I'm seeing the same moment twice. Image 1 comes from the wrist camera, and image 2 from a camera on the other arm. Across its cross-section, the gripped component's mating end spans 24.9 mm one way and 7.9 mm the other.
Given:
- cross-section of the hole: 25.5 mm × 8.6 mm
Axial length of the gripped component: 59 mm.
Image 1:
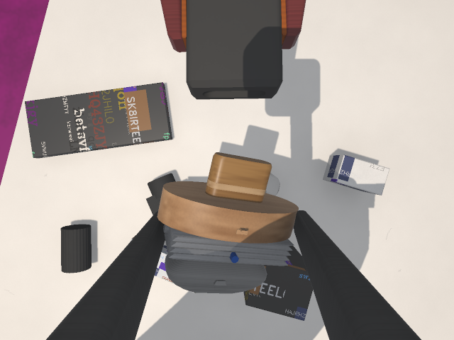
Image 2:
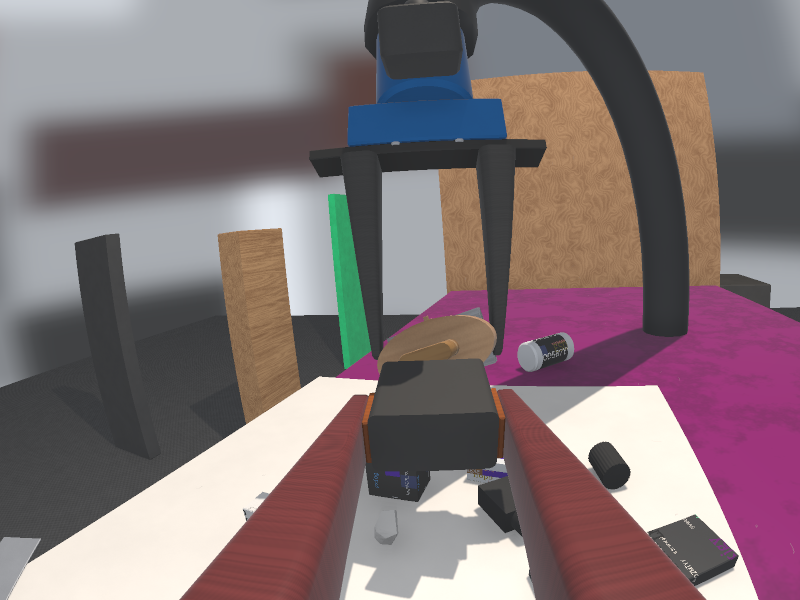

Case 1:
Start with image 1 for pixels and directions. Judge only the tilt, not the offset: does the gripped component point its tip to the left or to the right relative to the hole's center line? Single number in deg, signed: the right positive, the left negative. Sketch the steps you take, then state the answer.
Tip at (243, 158)
50 mm back along its center line: (216, 270)
If it were straight, that would be at (245, 288)
The difference has a component of 30.4 px to the left
At about 2.46 px/mm, that's 30.4 / 2.46 = 12.4 mm
Its tail end leans asin(12.4 / 50) = 14° that way, so its tip points to the right
Answer: 14
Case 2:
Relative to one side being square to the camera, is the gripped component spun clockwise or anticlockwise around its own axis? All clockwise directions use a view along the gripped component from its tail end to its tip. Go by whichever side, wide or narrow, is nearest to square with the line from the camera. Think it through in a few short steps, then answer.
Across its tip, its midline runs from (216, 153) to (270, 163)
Square to the camera, that would run from (215, 151) to (272, 165)
So it's rolled about 22° clockwise
Answer: clockwise
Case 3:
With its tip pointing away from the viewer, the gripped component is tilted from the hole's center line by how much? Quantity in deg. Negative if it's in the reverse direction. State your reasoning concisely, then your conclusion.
If it were straight, the gripped component would be seen about 84° from end-on
It's seen about 99° from end-on
Its tail end leans 99 - 84 = 15° away from the viewer, so its tip points toward the viewer
Answer: -15
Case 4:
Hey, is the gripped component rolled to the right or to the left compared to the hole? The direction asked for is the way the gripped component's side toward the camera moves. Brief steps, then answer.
Across its tip, its midline runs from (216, 153) to (270, 163)
Matched to the hole, that would run from (215, 151) to (272, 165)
So it's rolled about 19° to the right
Answer: right
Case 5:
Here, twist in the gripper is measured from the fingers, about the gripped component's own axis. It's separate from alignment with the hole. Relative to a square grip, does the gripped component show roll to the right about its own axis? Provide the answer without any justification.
yes
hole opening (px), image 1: (234, 94)
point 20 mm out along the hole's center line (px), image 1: (234, 143)
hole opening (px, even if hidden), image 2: (433, 383)
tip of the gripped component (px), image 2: (424, 357)
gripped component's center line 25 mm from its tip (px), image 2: (438, 351)
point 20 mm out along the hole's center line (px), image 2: (433, 362)
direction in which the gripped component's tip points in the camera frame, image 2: [-0.31, -0.01, -0.95]
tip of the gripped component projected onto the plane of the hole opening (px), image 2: (423, 384)
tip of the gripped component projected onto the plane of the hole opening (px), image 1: (243, 93)
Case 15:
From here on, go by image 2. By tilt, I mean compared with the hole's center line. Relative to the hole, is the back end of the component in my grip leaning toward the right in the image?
Yes
